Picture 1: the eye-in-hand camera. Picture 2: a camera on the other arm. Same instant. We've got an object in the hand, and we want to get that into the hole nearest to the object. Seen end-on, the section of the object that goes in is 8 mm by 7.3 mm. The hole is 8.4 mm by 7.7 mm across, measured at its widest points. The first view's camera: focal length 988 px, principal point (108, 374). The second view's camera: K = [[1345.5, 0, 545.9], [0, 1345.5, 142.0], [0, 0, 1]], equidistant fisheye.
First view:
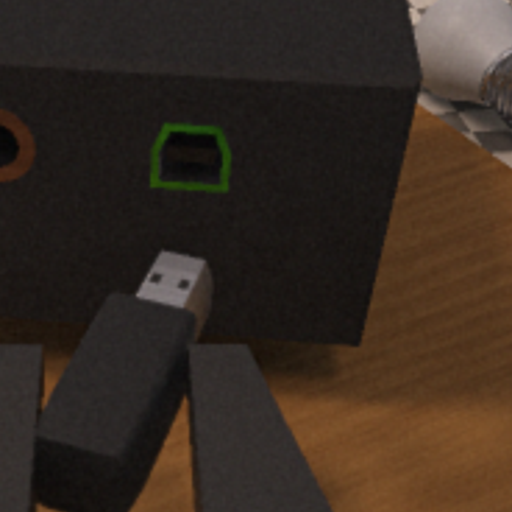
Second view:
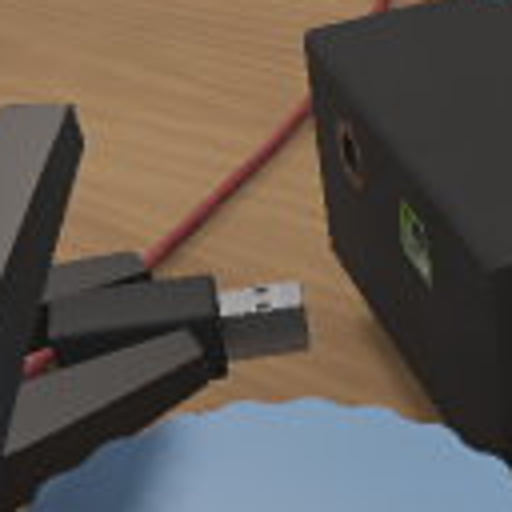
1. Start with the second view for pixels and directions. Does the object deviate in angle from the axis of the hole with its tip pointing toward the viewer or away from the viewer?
toward

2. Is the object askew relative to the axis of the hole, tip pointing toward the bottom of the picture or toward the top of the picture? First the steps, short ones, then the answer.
Tip at (305, 313)
30 mm back along its center line: (95, 342)
If it were straight, that would be at (101, 375)
The difference has a component of 33.0 px toward the top of the picture
At about 7.26 px/mm, that's 33.0 / 7.26 = 4.5 mm
Its rear end leans asin(4.5 / 30) = 9° that way, so its tip points toward the bottom of the picture
Answer: down

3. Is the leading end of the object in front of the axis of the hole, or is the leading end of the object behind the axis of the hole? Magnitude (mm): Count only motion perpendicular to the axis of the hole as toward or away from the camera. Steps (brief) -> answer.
The second view: tip at (305, 313), hole at (414, 240)
The first view: tip at (182, 278), hole at (190, 158)
Let g be the gap along the axis, d the offset away from the second view's camera, and s the offset downward in the second view
s ≈ 5.3 mm
In the second view it looks 17.7 mm out along the axis: 0.96 g + 0.27 d = 17.7
In the first view it looks 0.9 mm across the axis (right is positive): -0.76 d + 0.65 s = 0.9
Solving: g = 17.5 mm, d = 3.3 mm
Answer: 3.3 mm behind

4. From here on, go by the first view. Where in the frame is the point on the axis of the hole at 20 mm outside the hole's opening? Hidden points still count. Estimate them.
(178, 249)

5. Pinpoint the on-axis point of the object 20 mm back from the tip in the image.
(128, 382)

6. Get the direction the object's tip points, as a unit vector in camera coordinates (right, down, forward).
[0.35, -0.64, 0.68]

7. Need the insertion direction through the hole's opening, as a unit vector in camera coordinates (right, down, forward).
[0.13, -0.69, 0.71]

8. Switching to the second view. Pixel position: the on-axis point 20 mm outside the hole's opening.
(281, 280)

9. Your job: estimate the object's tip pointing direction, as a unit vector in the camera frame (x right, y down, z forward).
[0.97, -0.13, 0.21]

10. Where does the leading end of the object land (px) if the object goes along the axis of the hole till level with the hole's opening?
(419, 277)

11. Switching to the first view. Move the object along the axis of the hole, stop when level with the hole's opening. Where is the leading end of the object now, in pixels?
(192, 198)

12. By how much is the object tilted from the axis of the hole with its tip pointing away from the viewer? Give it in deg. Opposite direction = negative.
0
